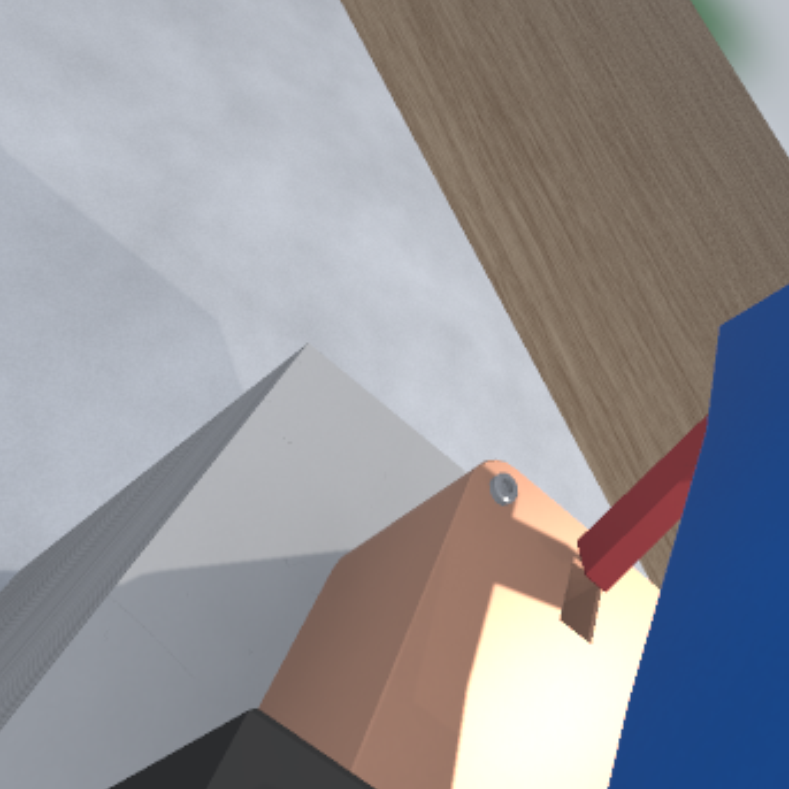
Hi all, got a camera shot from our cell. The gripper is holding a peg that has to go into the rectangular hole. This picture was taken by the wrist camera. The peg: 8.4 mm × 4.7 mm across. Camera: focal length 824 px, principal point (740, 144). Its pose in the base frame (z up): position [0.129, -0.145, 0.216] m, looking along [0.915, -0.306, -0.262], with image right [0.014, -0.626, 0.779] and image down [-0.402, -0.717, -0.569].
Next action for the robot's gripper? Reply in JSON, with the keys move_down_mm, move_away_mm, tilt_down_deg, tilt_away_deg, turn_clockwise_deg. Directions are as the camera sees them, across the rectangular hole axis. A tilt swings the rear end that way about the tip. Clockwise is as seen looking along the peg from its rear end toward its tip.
{"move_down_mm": 3.4, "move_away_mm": -1.1, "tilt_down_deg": 14, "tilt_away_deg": -22, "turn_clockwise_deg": 1}

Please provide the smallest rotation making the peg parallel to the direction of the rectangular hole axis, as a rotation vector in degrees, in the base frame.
[-2, -25, 0]

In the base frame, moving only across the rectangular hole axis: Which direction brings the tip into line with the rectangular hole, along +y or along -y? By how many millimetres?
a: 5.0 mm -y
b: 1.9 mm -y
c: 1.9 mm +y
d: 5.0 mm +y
b

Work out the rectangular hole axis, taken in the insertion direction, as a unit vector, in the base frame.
[0.00, 0.00, -1.00]

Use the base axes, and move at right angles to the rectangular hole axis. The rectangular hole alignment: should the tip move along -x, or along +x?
-x

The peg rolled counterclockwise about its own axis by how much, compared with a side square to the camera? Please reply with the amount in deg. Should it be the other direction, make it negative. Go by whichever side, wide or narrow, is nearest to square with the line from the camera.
32

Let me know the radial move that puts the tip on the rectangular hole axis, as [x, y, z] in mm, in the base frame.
[-3.0, -1.9, 0.0]

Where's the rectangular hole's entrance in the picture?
(582, 599)

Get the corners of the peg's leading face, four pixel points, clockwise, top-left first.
(575, 542), (595, 559), (604, 593), (584, 575)

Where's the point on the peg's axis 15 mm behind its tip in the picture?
(663, 494)

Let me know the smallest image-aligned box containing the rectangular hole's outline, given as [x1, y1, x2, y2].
[562, 560, 601, 640]

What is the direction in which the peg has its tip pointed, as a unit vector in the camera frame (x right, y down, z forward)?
[-0.73, 0.66, -0.17]

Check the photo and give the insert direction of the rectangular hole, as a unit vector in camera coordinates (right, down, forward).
[-0.78, 0.57, 0.26]

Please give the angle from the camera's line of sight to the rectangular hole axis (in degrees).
51

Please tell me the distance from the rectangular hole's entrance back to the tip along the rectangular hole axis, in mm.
2.5

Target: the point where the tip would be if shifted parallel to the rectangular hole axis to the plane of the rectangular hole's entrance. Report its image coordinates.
(577, 574)
